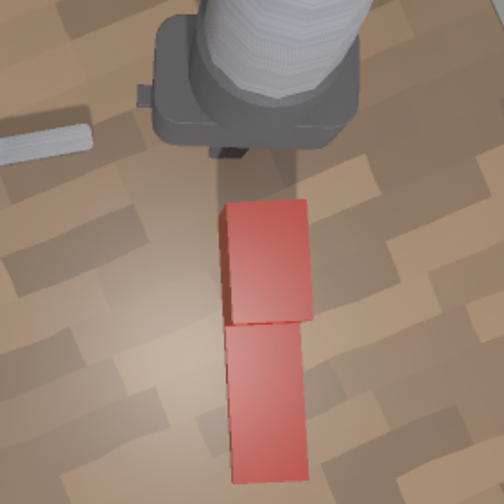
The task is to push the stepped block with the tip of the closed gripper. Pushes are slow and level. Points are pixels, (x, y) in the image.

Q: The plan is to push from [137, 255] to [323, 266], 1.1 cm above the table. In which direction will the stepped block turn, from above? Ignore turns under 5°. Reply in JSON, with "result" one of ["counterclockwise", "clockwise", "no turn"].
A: {"result": "clockwise"}

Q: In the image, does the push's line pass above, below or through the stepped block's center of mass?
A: Above it

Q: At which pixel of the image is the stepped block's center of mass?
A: [263, 298]

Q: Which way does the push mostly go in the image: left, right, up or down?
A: right
